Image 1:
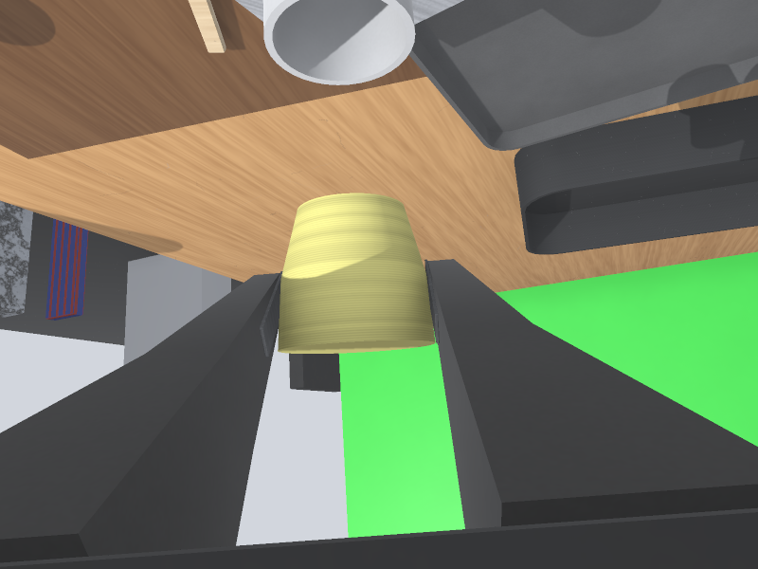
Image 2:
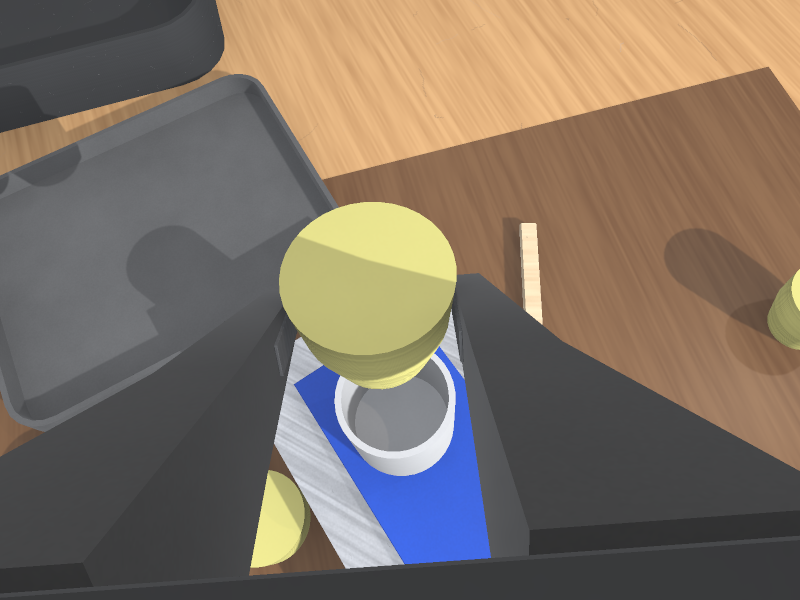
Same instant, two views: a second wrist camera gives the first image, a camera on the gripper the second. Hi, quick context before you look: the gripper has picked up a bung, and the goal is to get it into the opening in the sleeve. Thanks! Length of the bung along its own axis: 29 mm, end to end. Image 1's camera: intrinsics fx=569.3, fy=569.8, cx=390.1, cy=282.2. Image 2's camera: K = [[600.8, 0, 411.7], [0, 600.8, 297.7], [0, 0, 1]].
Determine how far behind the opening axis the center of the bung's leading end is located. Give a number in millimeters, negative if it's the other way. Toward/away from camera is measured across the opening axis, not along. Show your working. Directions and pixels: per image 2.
Image 2: leading end at [380, 340], opening at [394, 396]
Image 1: leading end at [351, 211], opening at [340, 40]
Let g be the gap along the axis, d the offset away from image 2's camera, and s the offset to the right in image 2
s ≈ 0.4 mm
In image 2 it looks 12.8 mm out along the axis: 0.27 g + 0.96 d = 12.8
In image 1 it looks 33.5 mm out along the axis: 0.79 g + 0.58 d + 0.18 s = 33.5
Solving: g = 41.0 mm, d = 1.8 mm
Answer: 1.8
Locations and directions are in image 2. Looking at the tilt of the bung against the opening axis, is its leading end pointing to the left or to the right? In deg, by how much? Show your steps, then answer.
Leading end at [380, 340]
20 mm back along its center line: [372, 297]
If it were straight, that would be at [370, 304]
The difference has a component of 3.6 px to the right
At about 5.19 px/mm, that's 3.6 / 5.19 = 0.7 mm
Its back end leans asin(0.7 / 20) = 2° that way, so its leading end points to the left
Answer: 2° left
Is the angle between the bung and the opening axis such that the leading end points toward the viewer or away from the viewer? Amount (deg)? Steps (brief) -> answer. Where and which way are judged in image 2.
If it were straight, the bung would be seen about 21° from end-on
It's seen about 25° from end-on
Its back end leans 25 - 21 = 4° away from the viewer, so its leading end points toward the viewer
Answer: 4° toward
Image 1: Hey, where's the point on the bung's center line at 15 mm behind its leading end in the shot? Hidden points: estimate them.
[354, 279]
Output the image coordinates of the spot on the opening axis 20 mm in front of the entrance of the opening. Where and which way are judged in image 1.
[345, 119]
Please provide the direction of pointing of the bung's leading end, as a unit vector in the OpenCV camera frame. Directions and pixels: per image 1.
[-0.06, -0.98, 0.18]
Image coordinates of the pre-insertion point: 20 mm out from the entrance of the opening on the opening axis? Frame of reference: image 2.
[388, 376]
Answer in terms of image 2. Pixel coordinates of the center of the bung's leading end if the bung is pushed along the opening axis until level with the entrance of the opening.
[394, 390]
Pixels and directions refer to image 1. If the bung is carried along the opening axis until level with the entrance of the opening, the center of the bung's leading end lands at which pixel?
[341, 46]
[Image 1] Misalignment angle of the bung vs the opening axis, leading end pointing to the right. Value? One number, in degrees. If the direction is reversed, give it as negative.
1
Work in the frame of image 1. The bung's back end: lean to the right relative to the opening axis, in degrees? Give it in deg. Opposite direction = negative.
-1
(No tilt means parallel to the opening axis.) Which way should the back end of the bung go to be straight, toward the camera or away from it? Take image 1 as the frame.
Toward the camera, by 4°.
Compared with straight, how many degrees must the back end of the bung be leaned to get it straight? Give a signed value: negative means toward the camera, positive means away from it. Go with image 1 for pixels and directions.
-4°
